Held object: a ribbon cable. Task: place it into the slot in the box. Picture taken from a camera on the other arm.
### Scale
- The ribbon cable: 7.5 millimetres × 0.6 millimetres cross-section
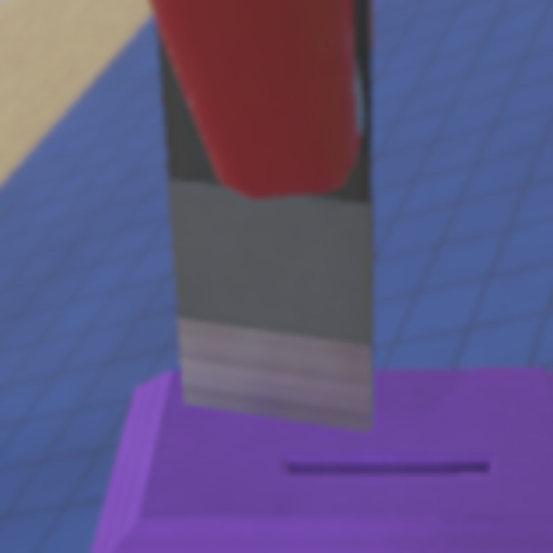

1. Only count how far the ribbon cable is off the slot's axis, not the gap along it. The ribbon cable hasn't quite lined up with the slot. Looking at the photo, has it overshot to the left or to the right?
It has overshot to the left.
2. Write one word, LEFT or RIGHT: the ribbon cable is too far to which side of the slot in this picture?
LEFT
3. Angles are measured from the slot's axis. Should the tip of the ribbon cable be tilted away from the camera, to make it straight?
No
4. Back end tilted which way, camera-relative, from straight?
Toward the camera.
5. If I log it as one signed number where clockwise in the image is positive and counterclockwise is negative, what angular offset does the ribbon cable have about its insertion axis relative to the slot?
15°
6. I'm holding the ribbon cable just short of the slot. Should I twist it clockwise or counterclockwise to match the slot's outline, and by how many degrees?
Counterclockwise, 15 degrees.
